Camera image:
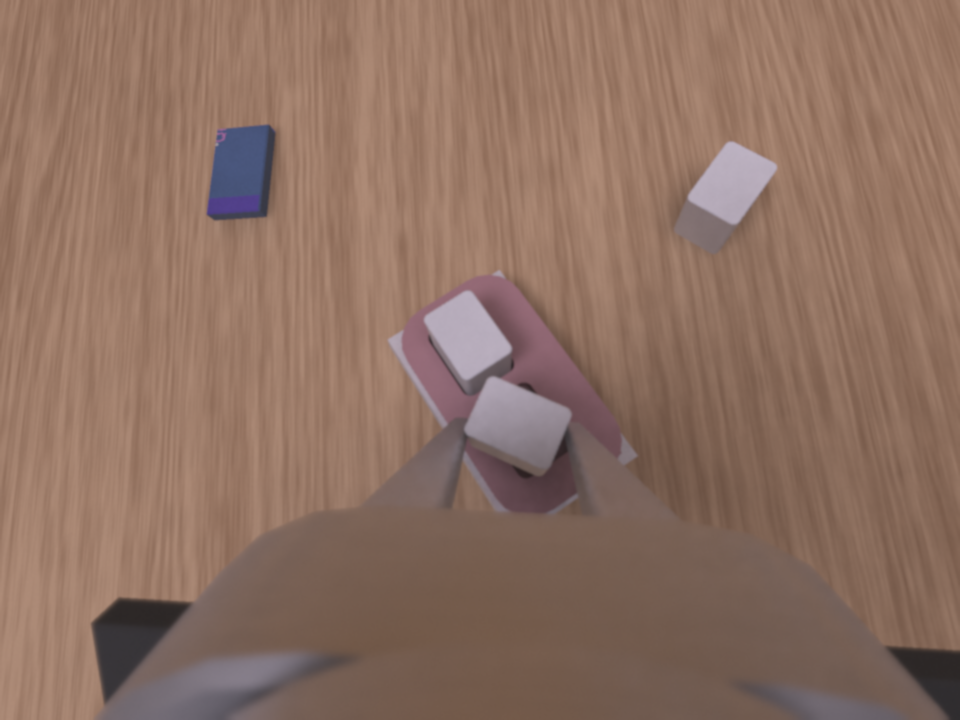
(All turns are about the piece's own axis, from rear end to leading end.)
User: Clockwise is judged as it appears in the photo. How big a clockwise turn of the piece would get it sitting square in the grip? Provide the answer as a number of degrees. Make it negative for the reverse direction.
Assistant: -21.9

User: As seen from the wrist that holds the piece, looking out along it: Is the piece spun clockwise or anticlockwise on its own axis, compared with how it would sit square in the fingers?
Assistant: clockwise
